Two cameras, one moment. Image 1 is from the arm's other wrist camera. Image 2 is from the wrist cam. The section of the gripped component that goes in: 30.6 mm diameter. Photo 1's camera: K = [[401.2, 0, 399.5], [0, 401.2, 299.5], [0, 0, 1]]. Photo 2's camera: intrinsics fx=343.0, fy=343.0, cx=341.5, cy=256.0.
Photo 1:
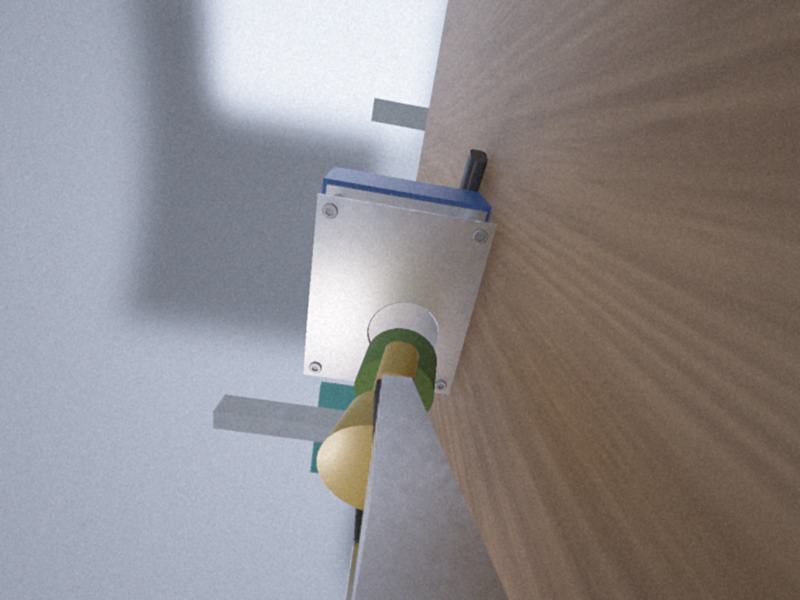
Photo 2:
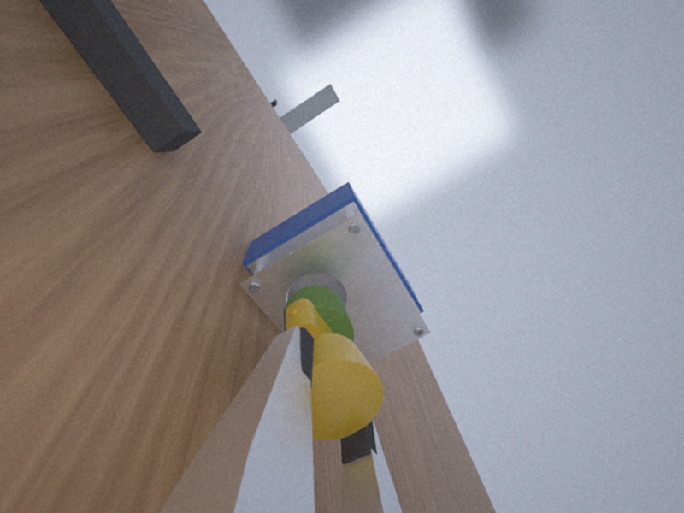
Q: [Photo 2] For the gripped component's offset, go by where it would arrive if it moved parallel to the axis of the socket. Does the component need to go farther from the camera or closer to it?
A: Farther from the camera, by 2.5 mm.
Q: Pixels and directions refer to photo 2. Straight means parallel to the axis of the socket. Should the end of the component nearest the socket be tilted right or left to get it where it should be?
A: right
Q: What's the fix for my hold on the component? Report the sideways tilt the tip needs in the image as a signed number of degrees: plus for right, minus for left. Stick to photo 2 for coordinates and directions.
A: 6.3°
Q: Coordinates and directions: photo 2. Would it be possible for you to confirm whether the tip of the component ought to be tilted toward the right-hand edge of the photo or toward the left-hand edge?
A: It ought to be tilted toward the right-hand edge.
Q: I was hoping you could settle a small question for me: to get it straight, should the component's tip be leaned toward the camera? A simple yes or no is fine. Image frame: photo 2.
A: Yes
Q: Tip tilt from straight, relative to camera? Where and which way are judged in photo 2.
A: 3.7° away from the camera.
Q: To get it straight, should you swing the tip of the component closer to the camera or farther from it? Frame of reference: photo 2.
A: closer
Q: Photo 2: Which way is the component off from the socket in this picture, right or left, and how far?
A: Left, 1.5 mm
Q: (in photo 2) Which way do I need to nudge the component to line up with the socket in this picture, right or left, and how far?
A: Right, 1.5 mm
